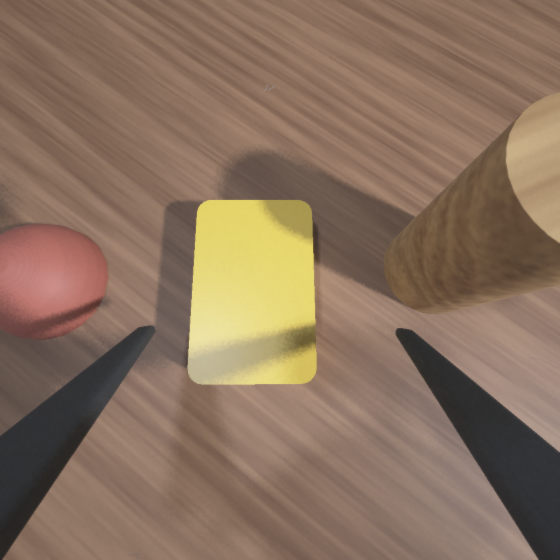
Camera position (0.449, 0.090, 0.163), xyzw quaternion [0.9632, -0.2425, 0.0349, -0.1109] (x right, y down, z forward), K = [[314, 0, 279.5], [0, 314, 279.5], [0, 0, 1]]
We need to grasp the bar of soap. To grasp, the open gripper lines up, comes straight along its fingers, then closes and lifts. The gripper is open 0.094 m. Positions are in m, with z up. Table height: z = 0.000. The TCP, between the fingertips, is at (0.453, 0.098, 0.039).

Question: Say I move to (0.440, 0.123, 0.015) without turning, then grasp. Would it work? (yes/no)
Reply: yes

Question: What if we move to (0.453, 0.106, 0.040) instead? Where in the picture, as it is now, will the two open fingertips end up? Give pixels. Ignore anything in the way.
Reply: (146, 312) and (386, 314)

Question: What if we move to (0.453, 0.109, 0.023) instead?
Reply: (159, 311) and (369, 313)

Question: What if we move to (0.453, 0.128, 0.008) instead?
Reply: (154, 281) and (341, 284)

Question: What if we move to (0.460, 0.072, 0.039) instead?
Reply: (200, 382) and (448, 384)

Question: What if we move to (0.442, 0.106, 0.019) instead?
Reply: (141, 329) and (349, 331)
